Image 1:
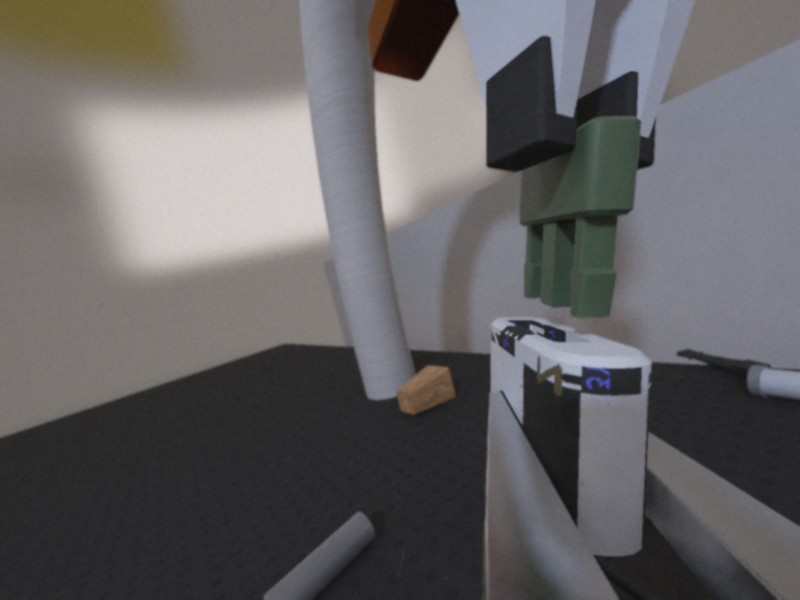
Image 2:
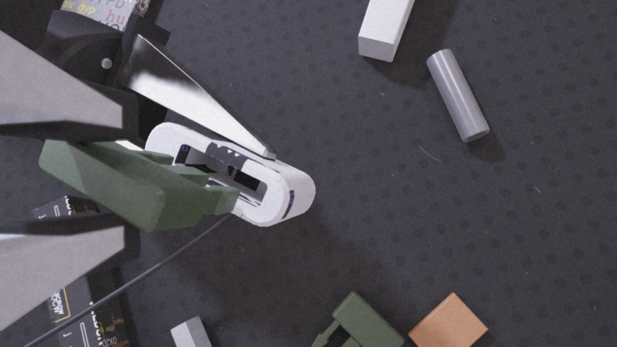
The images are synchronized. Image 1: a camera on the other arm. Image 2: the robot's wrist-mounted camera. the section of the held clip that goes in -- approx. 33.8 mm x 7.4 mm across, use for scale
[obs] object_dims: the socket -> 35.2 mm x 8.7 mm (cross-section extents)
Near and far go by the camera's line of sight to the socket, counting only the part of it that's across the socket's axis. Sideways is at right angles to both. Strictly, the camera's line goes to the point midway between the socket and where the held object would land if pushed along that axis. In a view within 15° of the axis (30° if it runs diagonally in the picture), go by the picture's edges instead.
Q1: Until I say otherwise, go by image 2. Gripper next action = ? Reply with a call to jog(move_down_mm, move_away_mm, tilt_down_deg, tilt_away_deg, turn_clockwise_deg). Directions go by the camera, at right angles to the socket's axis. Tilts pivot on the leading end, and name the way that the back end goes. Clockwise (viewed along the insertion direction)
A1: jog(-2.2, -4.0, 2, -4, 1)
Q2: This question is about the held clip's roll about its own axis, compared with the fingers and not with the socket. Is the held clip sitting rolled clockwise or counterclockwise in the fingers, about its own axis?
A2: clockwise
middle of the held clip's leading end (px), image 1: [559, 305]
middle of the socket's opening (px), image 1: [540, 328]
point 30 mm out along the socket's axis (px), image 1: [542, 217]
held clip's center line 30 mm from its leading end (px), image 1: [566, 187]
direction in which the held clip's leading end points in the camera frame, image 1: [0.02, 0.99, 0.16]
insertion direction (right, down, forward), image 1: [0.02, 1.00, 0.08]
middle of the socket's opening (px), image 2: [219, 174]
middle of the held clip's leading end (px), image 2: [198, 181]
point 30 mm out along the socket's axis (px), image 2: [165, 175]
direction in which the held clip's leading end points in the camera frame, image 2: [0.32, 0.04, 0.95]
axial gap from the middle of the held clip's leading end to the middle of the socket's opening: 6.7 mm
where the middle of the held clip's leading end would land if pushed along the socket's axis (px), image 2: [209, 181]
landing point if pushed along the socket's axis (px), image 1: [559, 330]
